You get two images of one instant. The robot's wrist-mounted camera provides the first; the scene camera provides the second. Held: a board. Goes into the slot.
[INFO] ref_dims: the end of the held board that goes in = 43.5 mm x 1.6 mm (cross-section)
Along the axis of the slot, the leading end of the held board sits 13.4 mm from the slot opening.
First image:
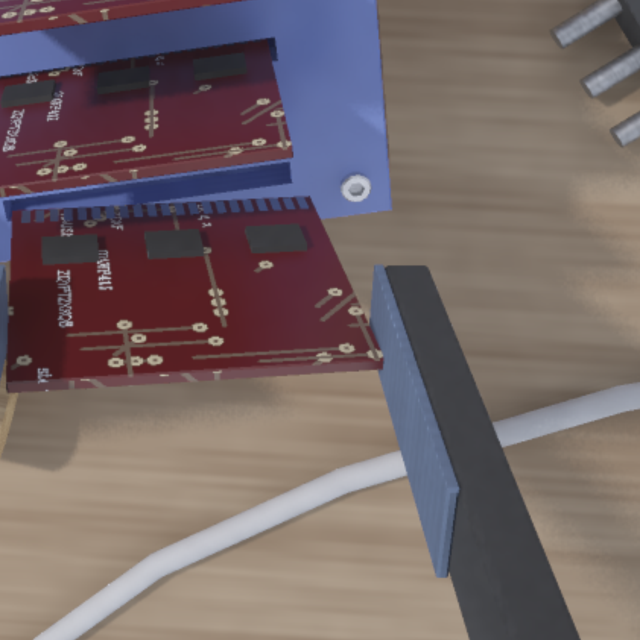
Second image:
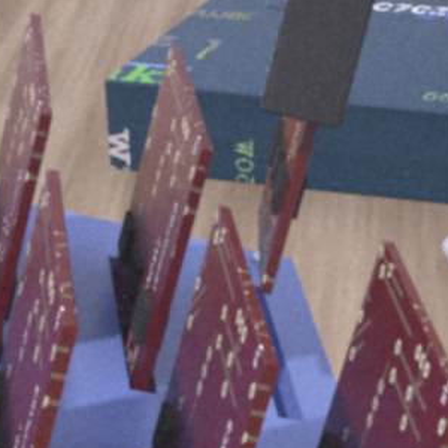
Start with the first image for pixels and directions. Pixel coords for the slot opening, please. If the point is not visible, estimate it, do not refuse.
[146, 192]
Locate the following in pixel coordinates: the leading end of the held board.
[162, 207]
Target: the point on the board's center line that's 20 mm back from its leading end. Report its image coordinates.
[177, 279]
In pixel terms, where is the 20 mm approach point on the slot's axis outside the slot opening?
[145, 257]
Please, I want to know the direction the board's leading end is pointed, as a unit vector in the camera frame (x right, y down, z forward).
[-0.10, -0.42, 0.90]
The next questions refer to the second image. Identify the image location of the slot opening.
[269, 347]
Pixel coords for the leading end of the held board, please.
[263, 251]
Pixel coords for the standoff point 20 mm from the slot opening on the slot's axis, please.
[306, 224]
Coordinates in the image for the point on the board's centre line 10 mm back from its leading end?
[281, 186]
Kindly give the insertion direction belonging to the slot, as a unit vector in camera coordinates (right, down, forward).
[-0.27, 0.86, 0.44]
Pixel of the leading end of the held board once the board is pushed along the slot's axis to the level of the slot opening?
[239, 333]
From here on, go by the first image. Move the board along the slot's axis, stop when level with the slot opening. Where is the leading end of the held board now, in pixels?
[162, 166]
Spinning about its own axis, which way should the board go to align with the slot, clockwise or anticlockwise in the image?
It should go anticlockwise.
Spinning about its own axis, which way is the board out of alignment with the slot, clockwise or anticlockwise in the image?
It's out clockwise.
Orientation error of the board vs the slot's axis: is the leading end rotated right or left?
left
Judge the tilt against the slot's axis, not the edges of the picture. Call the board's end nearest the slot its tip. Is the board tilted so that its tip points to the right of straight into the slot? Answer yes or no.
no
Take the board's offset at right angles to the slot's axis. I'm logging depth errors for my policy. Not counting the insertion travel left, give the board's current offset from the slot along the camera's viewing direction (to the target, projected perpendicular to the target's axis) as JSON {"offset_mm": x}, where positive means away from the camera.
{"offset_mm": -5}
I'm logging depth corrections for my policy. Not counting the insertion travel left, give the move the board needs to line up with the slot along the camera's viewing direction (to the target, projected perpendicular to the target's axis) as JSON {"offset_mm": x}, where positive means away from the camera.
{"offset_mm": 5}
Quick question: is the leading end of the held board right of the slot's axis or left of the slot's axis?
right
